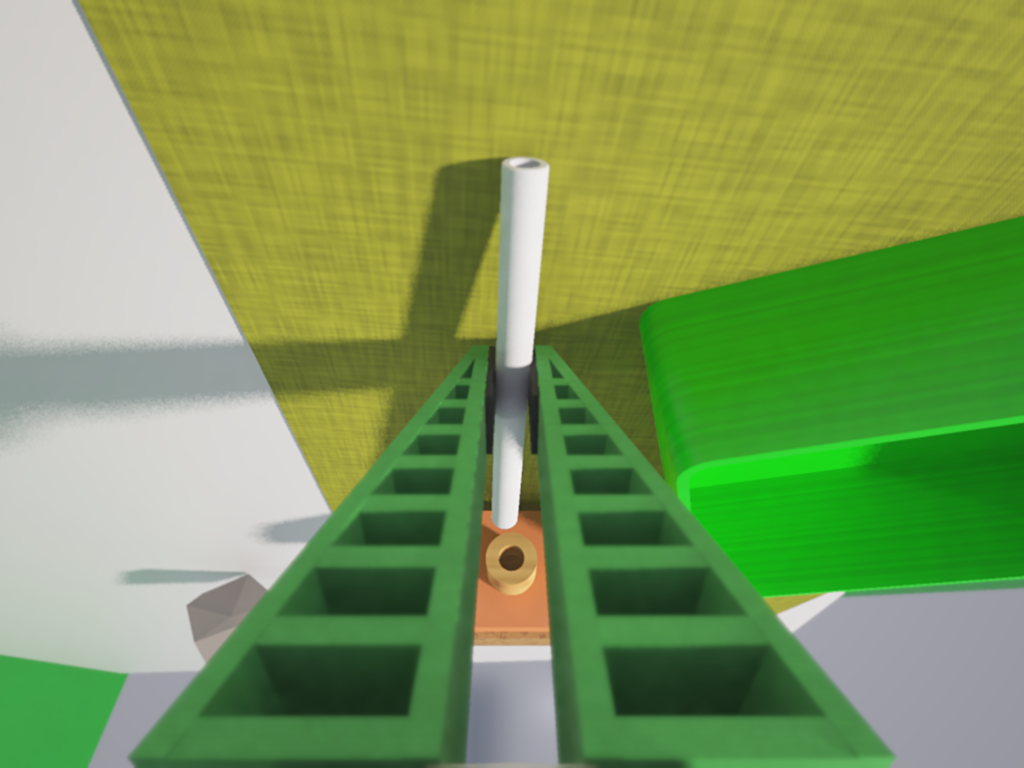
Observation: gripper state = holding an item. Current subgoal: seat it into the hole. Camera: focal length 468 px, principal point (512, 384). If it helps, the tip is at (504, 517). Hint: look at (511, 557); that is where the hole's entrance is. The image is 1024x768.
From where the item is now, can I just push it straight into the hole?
No. Tilt the item's rear end 3° left and 11° toward the camera, pivoting on its tip. Shift the item 2 mm right and 4 mm toward the camera. Then slide it straight in.
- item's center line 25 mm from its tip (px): (507, 471)
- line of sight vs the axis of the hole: 18°
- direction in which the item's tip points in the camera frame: [-0.04, 0.76, 0.65]
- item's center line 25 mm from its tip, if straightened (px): (503, 485)
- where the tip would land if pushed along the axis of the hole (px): (505, 547)
